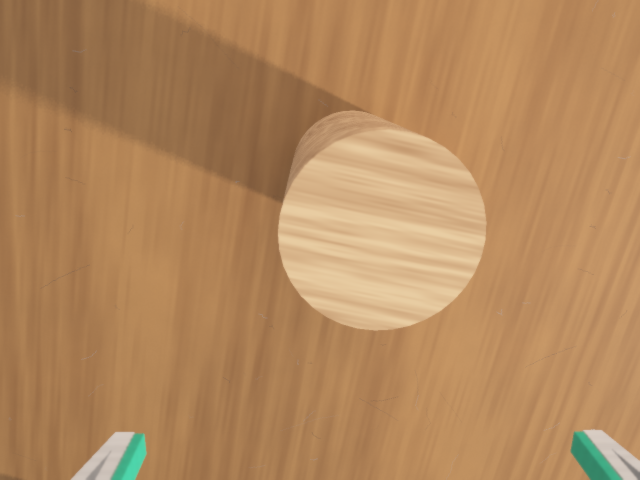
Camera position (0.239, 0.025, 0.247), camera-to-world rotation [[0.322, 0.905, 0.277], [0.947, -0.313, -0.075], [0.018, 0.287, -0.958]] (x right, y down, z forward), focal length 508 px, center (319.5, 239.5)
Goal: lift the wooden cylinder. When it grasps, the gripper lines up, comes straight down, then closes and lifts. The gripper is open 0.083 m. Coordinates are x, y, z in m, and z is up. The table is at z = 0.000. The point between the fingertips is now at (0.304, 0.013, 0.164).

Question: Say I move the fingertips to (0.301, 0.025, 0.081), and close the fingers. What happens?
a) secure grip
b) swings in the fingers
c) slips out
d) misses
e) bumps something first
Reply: c

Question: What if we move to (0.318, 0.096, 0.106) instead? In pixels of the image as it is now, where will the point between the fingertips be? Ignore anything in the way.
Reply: (620, 269)

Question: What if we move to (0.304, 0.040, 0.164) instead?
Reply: (497, 400)

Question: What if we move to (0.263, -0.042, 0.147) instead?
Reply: (45, 308)

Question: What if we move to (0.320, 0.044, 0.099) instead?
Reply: (446, 317)

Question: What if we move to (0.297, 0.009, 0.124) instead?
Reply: (323, 326)

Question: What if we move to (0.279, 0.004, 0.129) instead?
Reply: (283, 275)
